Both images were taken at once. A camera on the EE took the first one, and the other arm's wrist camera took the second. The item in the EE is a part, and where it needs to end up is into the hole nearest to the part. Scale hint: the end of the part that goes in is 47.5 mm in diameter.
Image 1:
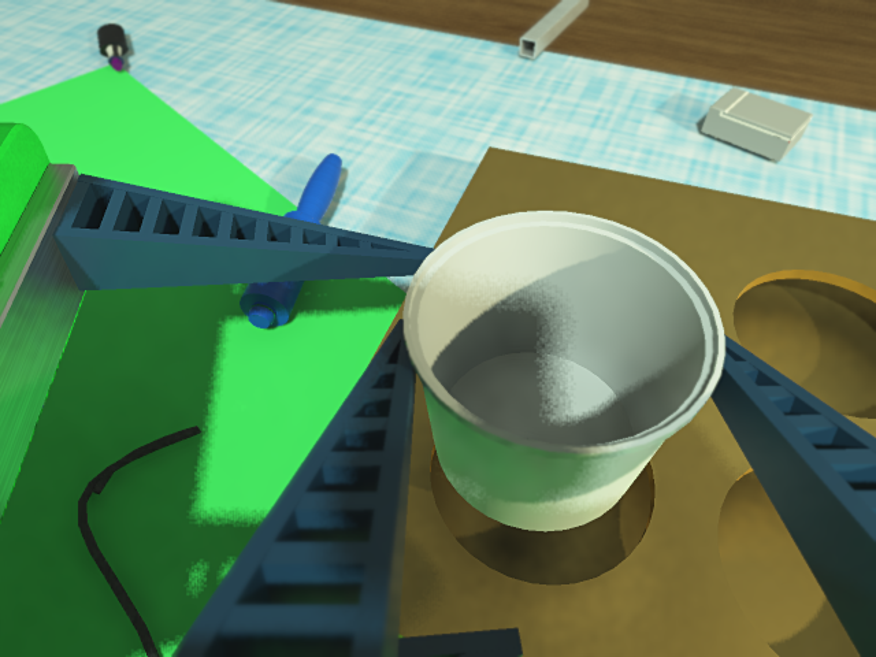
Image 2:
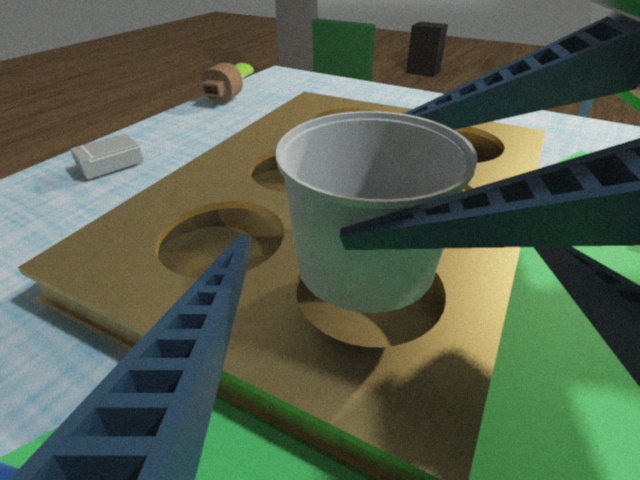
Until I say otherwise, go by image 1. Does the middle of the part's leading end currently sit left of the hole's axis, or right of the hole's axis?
Left
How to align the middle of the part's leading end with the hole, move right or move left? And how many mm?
Right, 3.4 mm
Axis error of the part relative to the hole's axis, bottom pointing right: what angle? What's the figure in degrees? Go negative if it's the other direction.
+0.2
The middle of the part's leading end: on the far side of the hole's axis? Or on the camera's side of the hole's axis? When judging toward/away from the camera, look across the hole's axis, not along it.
Far side
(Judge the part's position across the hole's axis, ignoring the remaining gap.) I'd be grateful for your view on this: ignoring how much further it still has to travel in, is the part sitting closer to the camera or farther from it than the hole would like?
farther
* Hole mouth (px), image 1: (540, 468)
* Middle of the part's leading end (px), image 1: (534, 431)
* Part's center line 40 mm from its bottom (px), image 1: (557, 322)
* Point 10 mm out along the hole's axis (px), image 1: (545, 449)
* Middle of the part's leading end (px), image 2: (365, 261)
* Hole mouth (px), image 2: (369, 286)
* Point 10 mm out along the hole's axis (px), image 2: (371, 266)
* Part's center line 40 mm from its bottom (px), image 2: (373, 158)
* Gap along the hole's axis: 14.7 mm
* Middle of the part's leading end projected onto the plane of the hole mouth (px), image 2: (362, 291)
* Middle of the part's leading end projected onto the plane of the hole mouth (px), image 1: (528, 460)
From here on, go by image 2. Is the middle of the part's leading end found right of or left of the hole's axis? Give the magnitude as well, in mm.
Left, 2.3 mm
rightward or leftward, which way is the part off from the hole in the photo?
leftward
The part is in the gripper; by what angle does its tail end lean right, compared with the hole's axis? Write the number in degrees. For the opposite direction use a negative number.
0.0
